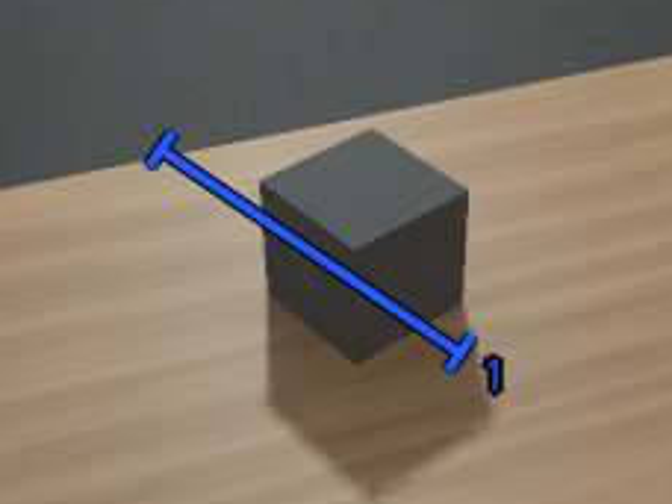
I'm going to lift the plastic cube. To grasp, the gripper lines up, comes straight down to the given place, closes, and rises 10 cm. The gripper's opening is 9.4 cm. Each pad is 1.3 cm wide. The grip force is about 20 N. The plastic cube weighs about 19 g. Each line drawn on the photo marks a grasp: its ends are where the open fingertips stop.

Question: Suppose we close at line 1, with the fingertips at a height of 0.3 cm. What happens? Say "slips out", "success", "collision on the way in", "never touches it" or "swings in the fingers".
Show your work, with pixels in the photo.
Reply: Open fingertips: [160, 149] and [460, 353]
Way in: clear.
The fingers overlap it by 2.5 cm from their tips.
Width at the pads: 2.7 cm
Once gripped, the pads press on it head-on.
Weight: about 19 g
Center of mass: [364, 243], 0.1 cm horizontally from the middle of where it's gripped
The pads can hold that.
Answer: success
